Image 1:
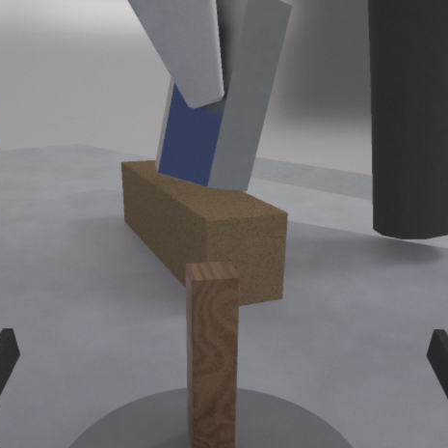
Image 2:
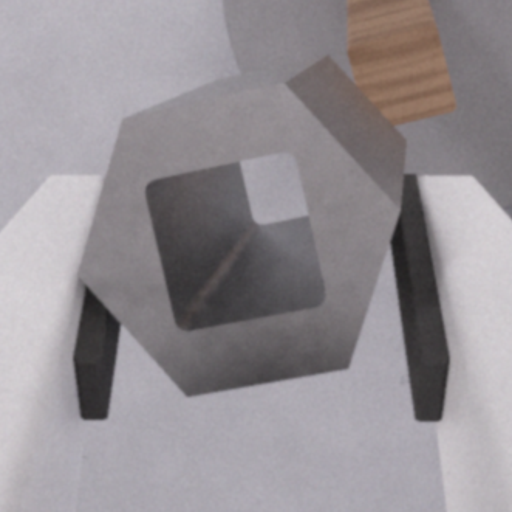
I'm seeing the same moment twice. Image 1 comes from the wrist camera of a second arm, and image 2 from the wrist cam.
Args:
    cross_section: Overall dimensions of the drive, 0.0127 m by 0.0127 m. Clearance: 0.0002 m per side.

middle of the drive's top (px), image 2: [402, 79]
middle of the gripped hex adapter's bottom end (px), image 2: [294, 163]
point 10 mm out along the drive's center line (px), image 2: [405, 100]
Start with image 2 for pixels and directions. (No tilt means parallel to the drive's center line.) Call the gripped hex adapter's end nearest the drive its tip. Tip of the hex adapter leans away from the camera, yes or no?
Yes
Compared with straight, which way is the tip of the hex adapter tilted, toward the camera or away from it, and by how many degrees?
Away from the camera, 12°
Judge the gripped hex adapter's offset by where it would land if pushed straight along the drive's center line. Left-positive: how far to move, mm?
-14.0 mm
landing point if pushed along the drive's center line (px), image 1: [199, 253]
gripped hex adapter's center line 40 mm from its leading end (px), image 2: [244, 230]
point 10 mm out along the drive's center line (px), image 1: [212, 234]
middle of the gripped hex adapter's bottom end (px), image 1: [199, 178]
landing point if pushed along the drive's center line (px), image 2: [301, 110]
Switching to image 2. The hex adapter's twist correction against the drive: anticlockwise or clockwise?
The twist correction is anticlockwise.
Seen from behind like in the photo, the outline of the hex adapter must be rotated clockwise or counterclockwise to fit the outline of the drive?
counterclockwise
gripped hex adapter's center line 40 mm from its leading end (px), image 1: [233, 18]
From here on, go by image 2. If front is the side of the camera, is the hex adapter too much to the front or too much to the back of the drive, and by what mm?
Too much to the back, 4.4 mm.
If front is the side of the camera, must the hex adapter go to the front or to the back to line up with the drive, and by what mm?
To the front, 4.4 mm.
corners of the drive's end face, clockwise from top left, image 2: [345, 47], [436, 23], [458, 110], [368, 132]
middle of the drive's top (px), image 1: [211, 270]
